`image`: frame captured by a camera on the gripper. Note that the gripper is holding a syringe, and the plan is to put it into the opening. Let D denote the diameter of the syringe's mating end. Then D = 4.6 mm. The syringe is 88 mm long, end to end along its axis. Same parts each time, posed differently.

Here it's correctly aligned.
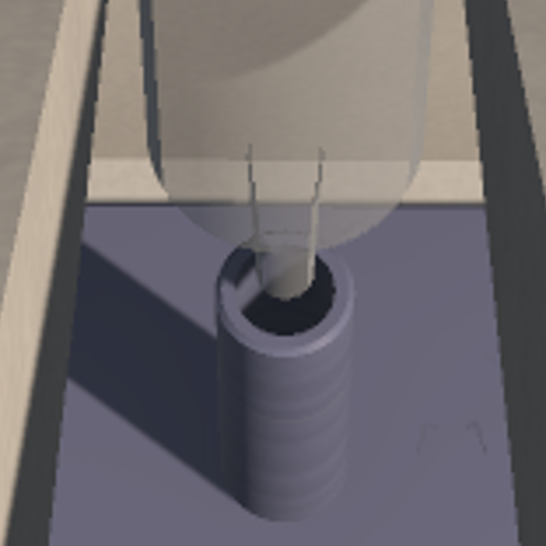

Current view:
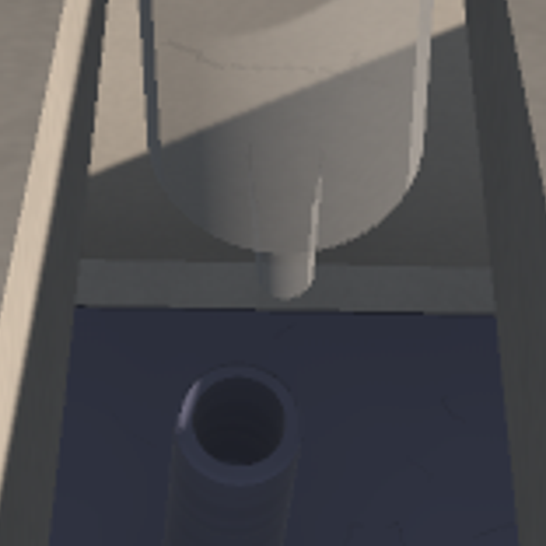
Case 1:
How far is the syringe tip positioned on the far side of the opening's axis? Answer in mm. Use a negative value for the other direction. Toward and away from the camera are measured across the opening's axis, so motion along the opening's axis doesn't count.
0.2

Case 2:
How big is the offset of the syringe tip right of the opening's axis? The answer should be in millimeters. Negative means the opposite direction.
1.6

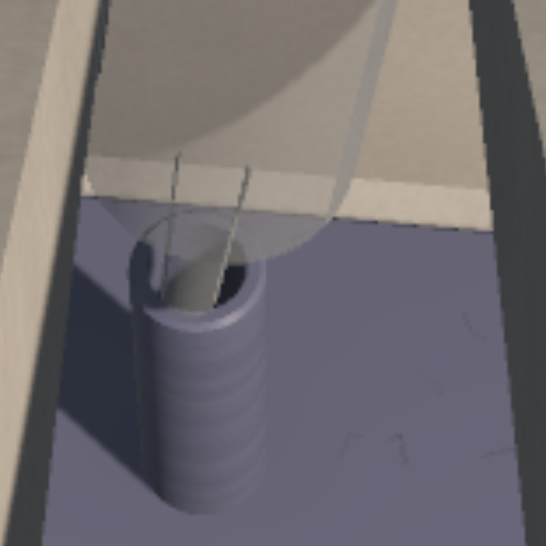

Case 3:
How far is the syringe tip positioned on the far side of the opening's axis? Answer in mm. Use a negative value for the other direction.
-3.4

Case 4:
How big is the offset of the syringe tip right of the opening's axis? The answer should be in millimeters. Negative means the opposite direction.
-0.6
